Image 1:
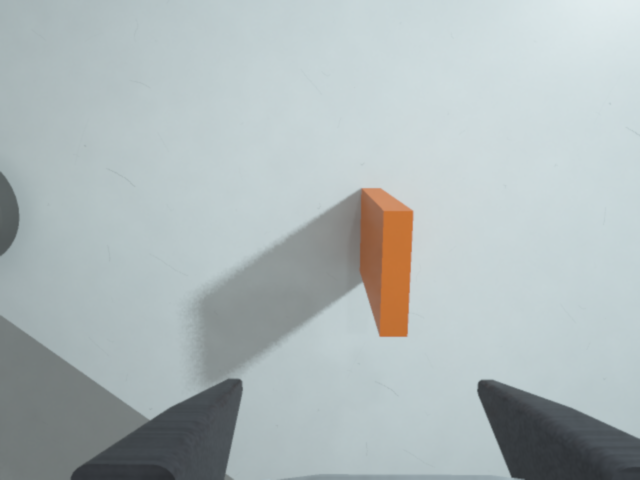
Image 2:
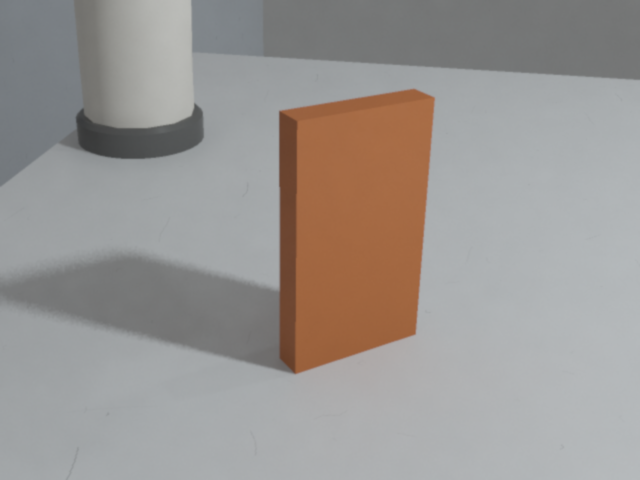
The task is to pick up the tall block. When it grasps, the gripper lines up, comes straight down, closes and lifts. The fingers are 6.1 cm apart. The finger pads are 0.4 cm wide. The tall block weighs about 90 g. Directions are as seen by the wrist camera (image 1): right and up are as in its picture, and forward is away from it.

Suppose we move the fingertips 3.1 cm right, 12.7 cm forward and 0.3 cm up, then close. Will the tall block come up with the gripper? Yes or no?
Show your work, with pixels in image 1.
Open fingertips: (339, 302) and (446, 302)
Their height above the table: 8.3 cm
Way in: clear.
The fingers overlap it by 3.0 cm from their tips.
Width at the pads: 1.4 cm
Once gripped, the pads press on it head-on.
Weight: about 90 g
Center of mass: (380, 248), 2.5 cm horizontally from the middle of where it's gripped
The pads can hold that.
Answer: Yes

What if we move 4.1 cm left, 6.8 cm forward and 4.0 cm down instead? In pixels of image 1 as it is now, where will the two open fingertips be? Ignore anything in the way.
(177, 422) and (320, 423)

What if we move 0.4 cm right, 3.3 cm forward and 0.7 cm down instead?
(272, 371) and (452, 372)

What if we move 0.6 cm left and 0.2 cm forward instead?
(221, 384) and (451, 385)

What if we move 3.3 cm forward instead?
(261, 351) and (440, 351)
